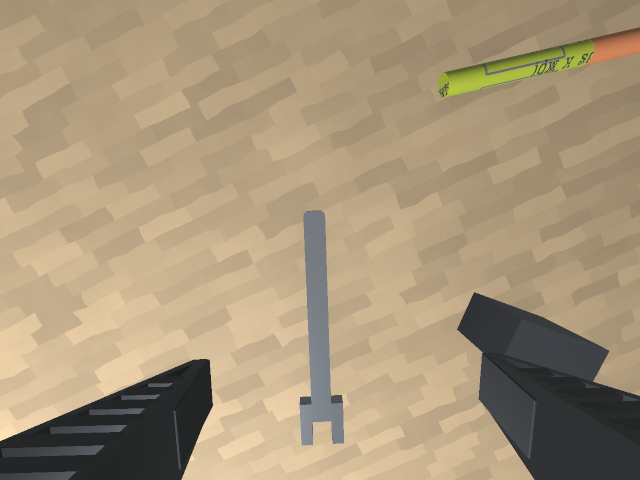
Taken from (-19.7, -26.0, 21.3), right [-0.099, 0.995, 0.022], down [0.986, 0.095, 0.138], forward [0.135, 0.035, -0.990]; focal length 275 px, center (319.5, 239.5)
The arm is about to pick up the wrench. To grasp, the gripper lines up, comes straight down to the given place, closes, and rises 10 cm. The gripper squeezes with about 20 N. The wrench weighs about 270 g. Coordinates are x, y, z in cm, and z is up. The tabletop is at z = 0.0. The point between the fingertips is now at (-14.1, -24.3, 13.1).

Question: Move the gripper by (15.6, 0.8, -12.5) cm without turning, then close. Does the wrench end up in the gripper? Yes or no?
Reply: No
